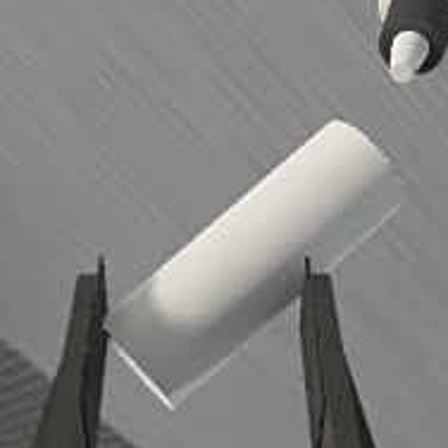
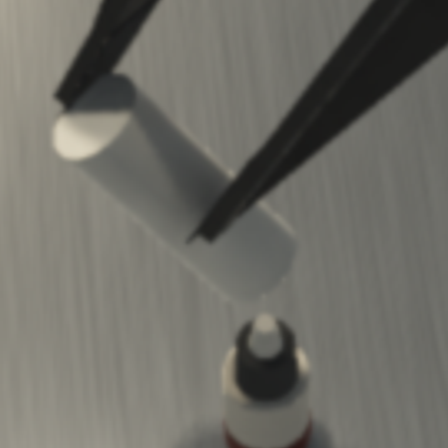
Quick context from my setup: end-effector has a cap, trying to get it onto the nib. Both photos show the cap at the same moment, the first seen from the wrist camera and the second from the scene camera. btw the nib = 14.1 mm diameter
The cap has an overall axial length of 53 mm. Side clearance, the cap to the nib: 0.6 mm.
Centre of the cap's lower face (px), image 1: [365, 164]
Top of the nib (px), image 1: [401, 73]
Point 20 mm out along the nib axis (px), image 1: [374, 142]
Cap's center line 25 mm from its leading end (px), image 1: [259, 257]
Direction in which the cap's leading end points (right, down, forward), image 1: [0.74, -0.65, 0.14]
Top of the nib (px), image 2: [265, 323]
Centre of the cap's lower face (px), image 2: [257, 263]
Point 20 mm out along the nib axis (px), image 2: [264, 271]
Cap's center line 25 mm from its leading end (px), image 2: [183, 196]
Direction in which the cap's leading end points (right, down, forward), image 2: [0.53, 0.58, 0.62]
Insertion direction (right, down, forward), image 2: [-0.04, 0.62, 0.78]
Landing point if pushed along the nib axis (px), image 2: [259, 326]
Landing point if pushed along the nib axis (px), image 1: [398, 78]

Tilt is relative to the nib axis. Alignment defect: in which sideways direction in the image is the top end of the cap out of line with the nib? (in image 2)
Left

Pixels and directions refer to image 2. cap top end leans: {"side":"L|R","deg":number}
{"side":"L","deg":34}

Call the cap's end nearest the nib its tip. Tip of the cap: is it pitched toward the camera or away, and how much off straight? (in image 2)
Toward, 8°

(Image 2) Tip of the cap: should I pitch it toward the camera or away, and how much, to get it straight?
Away, 8°
